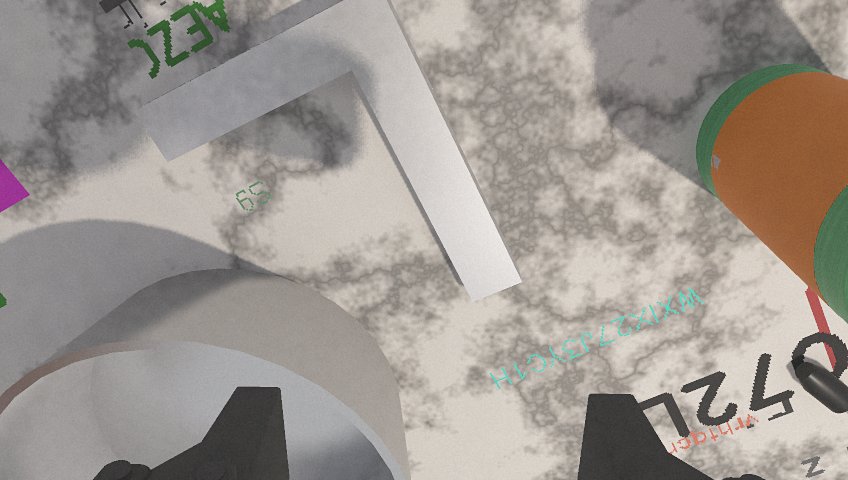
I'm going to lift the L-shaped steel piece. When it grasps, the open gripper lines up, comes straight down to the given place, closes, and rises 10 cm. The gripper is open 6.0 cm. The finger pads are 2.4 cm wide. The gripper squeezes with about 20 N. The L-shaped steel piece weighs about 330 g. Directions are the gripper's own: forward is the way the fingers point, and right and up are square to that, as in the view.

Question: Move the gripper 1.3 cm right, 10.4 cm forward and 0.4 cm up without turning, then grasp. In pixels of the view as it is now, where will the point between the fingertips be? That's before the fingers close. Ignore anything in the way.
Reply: [473, 221]

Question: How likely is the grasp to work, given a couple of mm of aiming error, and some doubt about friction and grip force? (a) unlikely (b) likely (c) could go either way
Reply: a

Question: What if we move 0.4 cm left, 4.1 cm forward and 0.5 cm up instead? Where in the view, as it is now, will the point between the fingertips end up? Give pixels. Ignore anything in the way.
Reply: [418, 314]
